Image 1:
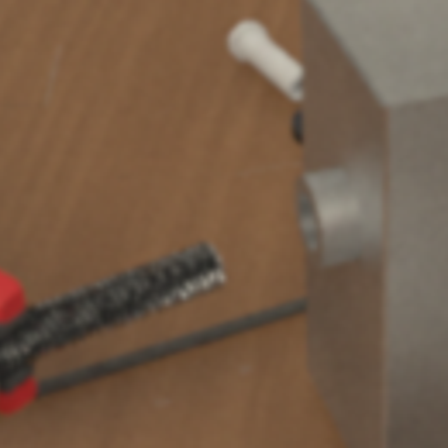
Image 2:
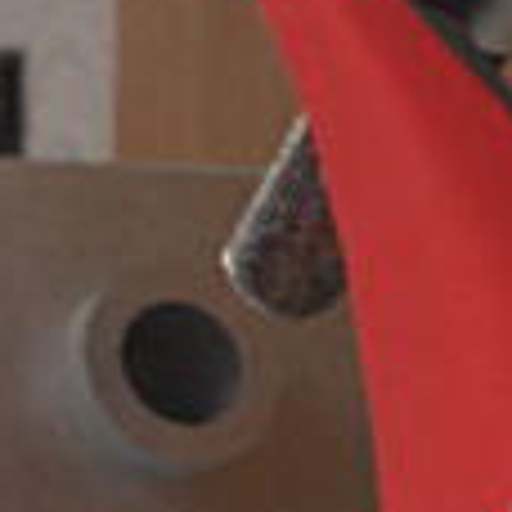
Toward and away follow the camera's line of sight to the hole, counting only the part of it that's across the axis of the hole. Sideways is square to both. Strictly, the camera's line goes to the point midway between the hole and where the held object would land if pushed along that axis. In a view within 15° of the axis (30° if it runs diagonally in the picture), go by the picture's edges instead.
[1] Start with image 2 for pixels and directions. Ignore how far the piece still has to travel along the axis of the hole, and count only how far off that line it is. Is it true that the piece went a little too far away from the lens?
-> Yes

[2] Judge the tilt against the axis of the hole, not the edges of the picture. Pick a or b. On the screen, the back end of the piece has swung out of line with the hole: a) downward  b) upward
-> b

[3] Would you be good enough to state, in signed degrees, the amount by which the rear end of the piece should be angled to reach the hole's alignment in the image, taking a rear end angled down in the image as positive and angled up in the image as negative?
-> +13°

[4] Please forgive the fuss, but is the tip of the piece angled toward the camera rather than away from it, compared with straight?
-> Yes

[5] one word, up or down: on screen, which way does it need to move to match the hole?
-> down

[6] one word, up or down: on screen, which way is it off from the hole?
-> up

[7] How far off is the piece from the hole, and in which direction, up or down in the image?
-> 1.6 mm up
